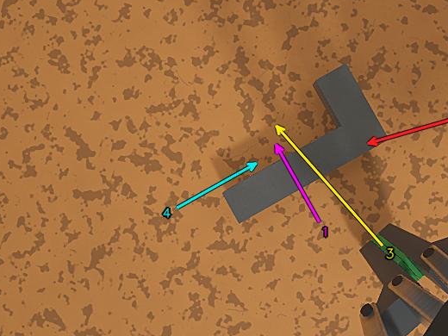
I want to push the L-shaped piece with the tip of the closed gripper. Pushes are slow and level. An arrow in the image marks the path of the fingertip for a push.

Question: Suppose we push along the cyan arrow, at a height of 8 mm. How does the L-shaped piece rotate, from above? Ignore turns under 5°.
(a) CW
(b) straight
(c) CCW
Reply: b
